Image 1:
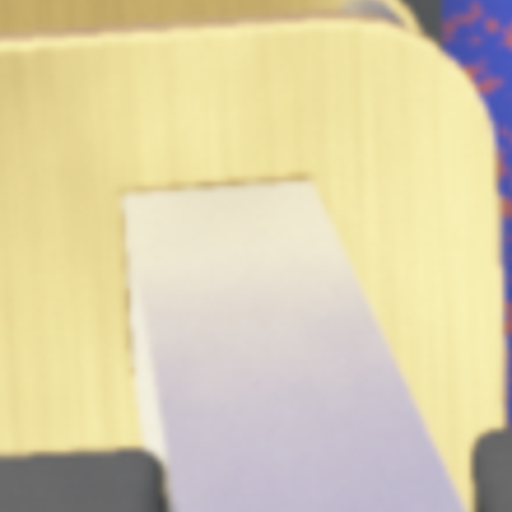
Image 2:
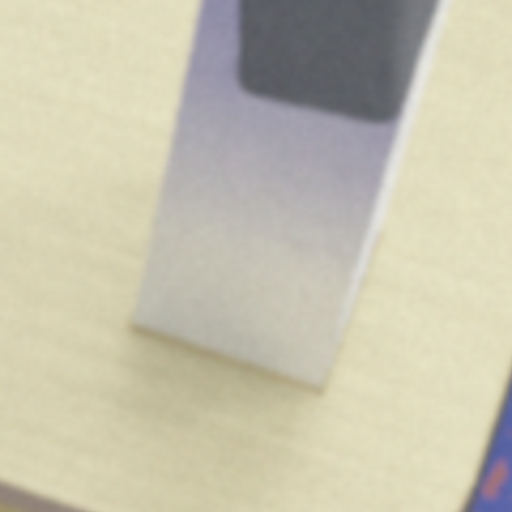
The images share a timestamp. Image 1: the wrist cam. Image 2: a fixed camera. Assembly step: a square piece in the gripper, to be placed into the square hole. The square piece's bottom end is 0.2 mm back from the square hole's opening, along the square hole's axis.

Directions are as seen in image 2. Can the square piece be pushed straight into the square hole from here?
Yes. It's lined up and straight, so guide it straight in.
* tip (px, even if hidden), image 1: (221, 275)
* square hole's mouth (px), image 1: (221, 274)
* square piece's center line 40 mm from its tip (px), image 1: (284, 498)
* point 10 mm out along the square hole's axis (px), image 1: (234, 319)
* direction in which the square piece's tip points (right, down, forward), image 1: [-0.12, -0.16, 0.98]
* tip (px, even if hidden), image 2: (255, 278)
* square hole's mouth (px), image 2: (255, 279)
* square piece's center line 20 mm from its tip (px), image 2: (297, 116)
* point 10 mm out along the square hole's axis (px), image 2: (275, 201)
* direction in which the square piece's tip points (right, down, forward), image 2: [0.01, 0.51, 0.86]
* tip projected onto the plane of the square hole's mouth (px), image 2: (255, 279)
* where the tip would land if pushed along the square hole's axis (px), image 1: (221, 274)
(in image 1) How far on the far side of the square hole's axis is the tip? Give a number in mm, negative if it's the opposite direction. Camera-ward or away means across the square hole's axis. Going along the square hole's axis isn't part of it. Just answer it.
0
